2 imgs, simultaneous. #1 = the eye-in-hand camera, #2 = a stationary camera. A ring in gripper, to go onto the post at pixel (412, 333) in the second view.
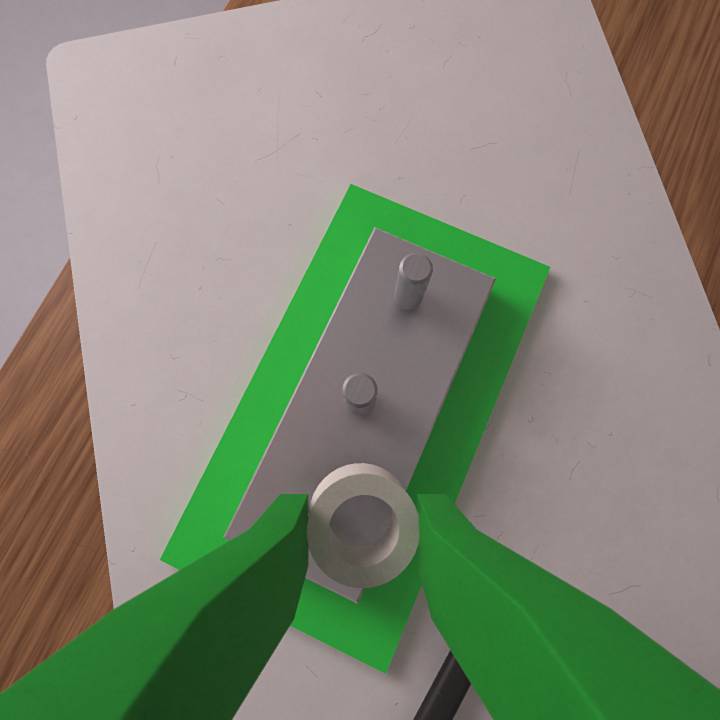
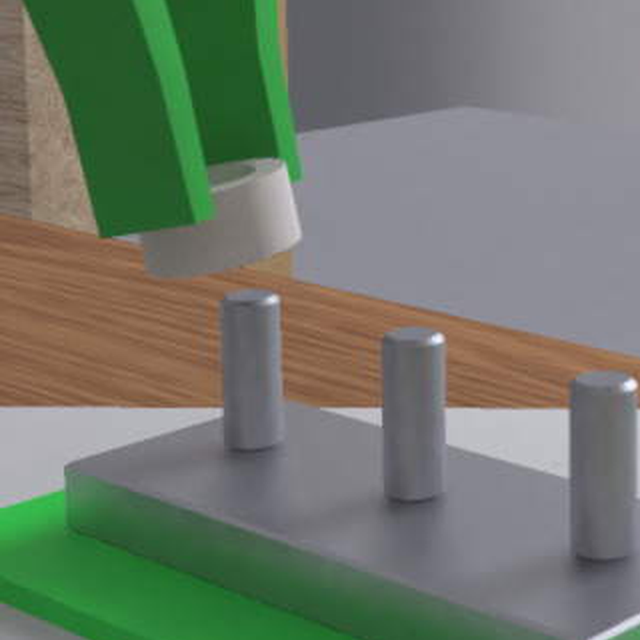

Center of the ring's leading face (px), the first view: (359, 513)
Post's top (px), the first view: (359, 389)
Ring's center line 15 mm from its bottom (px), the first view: (363, 529)
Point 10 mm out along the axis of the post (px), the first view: (359, 385)
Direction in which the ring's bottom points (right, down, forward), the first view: [-0.08, 0.03, 1.00]
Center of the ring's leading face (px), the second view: (225, 254)
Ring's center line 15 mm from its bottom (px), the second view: (208, 183)
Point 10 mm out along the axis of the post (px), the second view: (412, 284)
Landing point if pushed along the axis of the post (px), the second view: (226, 321)
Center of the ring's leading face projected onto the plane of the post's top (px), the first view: (360, 509)

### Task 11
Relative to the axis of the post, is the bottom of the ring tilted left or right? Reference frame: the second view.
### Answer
Right

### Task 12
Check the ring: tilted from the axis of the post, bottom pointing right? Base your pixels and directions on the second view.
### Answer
Yes

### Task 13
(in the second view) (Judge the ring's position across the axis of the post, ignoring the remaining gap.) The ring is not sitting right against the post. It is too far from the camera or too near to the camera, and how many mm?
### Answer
Too far from the camera, by 16.6 mm.

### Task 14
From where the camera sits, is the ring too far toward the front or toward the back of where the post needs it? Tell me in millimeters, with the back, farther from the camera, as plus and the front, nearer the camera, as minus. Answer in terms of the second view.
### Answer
+16.6 mm

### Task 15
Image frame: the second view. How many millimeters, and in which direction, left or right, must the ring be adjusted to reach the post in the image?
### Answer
36.4 mm, right

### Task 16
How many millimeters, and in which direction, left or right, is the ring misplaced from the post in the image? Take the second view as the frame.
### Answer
36.4 mm, left
